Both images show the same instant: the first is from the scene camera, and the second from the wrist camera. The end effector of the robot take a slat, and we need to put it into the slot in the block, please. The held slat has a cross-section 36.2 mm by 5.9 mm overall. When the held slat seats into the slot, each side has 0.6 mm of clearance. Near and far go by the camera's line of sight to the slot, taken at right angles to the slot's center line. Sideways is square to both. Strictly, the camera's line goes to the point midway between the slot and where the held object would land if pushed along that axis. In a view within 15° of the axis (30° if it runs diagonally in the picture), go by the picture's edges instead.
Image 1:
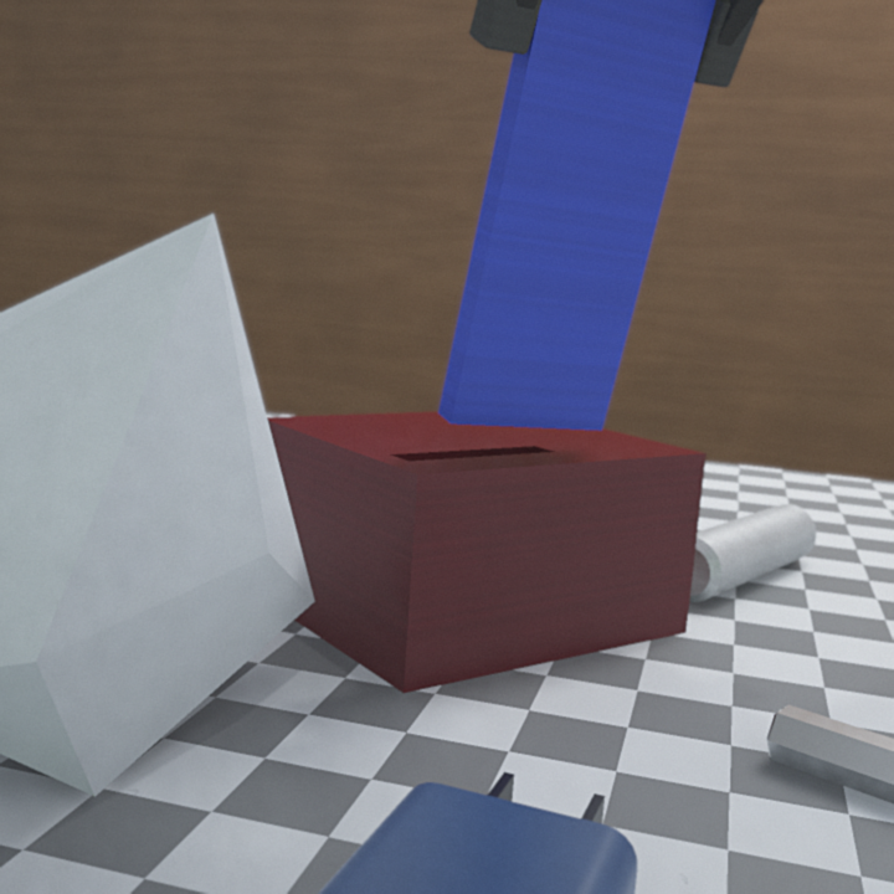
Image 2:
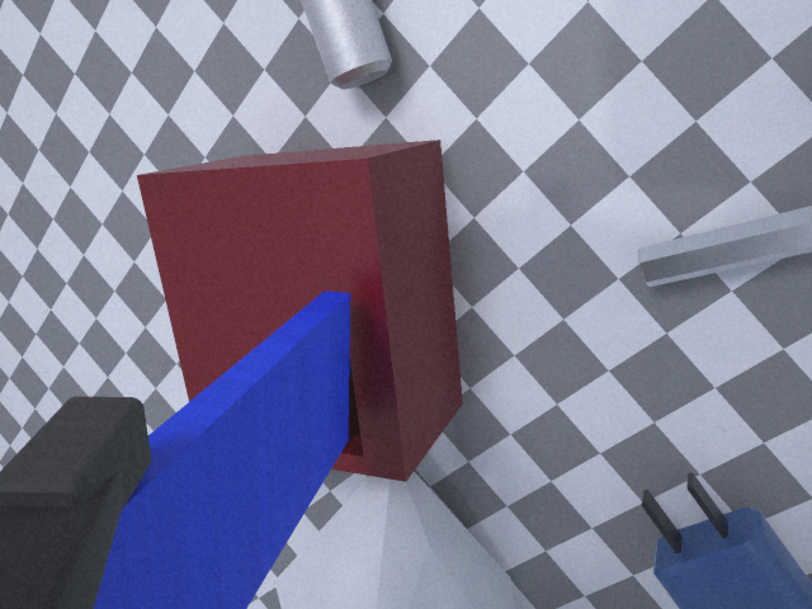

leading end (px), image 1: (522, 422)
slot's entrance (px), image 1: (475, 453)
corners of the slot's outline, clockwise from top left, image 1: (389, 454), (534, 445), (555, 451), (408, 461)
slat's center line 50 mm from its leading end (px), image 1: (580, 176)
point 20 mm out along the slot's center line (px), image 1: (482, 355)
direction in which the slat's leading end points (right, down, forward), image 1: [-0.20, 0.92, 0.32]
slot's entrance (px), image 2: (341, 387)
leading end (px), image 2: (337, 368)
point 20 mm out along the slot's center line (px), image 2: (295, 427)
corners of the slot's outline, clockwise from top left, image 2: (317, 313), (343, 315), (363, 456), (339, 452)
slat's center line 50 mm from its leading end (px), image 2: (231, 497)
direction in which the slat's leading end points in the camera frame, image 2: [0.22, -0.30, 0.93]
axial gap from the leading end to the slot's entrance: 7 mm
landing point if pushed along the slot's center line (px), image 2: (351, 356)
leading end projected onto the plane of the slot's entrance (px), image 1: (519, 454)

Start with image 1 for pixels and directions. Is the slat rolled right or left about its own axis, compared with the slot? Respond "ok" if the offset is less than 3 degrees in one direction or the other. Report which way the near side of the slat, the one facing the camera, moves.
left

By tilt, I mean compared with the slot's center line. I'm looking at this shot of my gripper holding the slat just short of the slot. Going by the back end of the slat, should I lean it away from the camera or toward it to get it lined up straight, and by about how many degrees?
Away from the camera, 8.4°

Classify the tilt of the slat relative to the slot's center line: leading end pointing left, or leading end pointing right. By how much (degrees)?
left, 8.2 degrees

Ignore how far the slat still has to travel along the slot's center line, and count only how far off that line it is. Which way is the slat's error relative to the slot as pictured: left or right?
Right

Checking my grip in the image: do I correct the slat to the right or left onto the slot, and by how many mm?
Left, 9 mm

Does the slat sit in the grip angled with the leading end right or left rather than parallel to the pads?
left

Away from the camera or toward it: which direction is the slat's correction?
Toward the camera.
